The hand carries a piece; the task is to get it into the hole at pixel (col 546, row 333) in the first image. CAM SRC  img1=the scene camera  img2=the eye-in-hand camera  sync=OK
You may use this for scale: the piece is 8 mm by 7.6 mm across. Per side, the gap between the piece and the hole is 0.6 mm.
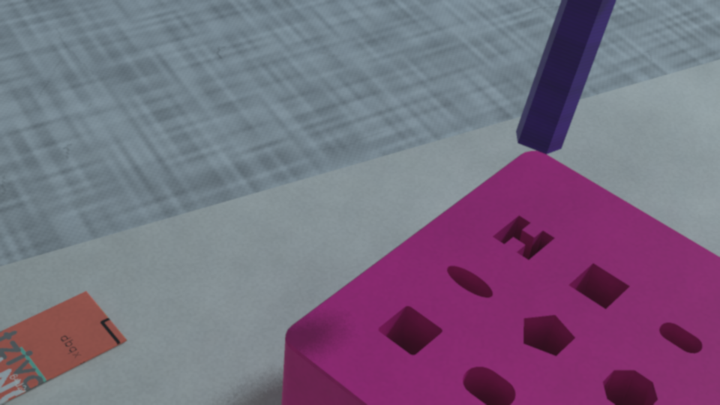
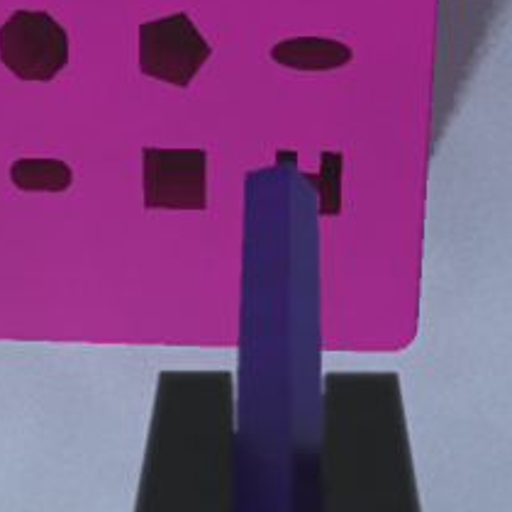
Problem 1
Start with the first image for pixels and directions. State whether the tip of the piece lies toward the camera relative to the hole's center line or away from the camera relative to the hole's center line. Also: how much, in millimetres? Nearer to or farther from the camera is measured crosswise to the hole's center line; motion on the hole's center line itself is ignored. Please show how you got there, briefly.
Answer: The first image: tip at (536, 142), hole at (546, 333)
The second image: tip at (277, 192), hole at (171, 49)
Let g be the gap along the axis, d the offset away from the first image's camera, and s the offset to the right in the first image
s ≈ -9.6 mm
In the first image it looks 29.4 mm out along the axis: 0.68 g + 0.73 d + 0.03 s = 29.4
In the second image it looks 16.2 mm across the axis (right is positive): 0.79 d - 0.61 s = 16.2
Solving: g = 29.6 mm, d = 13.1 mm
Final answer: Away, 13.1 mm
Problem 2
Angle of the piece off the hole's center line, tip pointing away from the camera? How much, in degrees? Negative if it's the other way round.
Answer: -17
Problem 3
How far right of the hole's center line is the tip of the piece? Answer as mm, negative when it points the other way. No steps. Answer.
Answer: -9.6
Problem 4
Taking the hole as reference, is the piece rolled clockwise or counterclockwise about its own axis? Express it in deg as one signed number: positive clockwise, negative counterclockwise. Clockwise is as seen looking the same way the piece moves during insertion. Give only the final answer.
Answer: 0
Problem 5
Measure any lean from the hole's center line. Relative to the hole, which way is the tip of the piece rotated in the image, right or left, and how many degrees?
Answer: Left, 5 degrees
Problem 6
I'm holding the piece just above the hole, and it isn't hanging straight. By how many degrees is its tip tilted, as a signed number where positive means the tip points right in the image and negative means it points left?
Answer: -5°
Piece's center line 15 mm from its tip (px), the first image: (566, 58)
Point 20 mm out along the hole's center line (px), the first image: (570, 251)
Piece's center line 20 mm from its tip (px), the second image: (276, 319)
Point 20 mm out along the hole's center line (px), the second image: (150, 92)
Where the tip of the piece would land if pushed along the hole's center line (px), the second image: (289, 114)
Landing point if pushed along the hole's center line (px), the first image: (506, 267)
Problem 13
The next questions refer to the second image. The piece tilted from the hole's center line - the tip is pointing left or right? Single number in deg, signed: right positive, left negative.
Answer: -7
